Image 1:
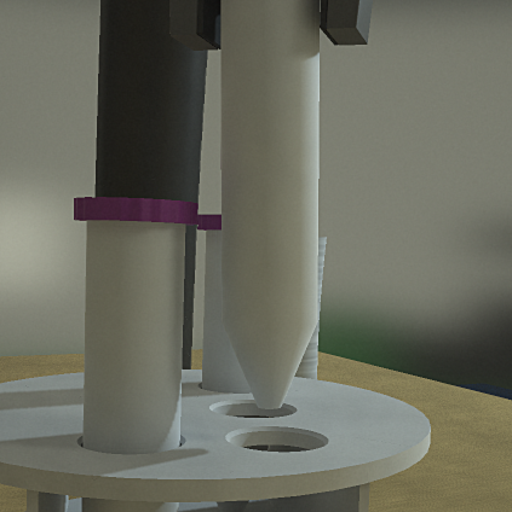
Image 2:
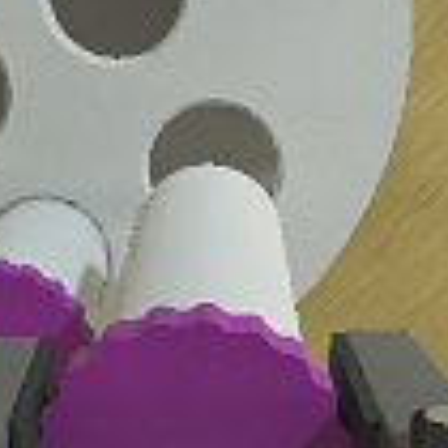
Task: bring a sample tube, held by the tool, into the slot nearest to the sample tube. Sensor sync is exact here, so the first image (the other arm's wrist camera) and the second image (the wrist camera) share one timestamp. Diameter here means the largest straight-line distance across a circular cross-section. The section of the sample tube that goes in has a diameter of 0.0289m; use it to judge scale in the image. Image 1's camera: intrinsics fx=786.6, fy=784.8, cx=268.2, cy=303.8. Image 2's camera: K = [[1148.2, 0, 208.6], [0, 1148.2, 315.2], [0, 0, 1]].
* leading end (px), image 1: (269, 406)
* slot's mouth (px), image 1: (277, 438)
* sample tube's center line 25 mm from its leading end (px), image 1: (269, 325)
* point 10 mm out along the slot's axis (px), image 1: (278, 406)
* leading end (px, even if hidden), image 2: (209, 207)
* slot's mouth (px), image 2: (213, 170)
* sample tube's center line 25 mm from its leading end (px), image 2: (207, 236)
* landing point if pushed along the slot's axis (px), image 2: (208, 197)
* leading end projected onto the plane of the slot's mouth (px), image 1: (268, 442)

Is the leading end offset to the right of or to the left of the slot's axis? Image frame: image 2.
left

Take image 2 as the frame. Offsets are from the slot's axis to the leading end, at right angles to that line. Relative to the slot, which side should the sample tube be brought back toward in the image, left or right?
Right

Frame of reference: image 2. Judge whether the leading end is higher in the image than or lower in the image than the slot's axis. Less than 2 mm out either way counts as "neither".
lower

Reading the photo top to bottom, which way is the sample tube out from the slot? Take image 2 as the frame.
Toward the bottom

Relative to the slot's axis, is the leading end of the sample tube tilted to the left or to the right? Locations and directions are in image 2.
right

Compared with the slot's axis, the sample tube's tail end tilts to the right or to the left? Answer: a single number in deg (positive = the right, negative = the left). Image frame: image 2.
-2

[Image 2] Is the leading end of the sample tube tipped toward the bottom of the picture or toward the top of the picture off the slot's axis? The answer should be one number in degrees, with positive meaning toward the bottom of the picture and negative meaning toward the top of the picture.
-1

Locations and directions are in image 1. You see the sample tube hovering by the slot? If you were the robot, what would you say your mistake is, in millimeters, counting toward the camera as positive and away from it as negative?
+5.5 mm
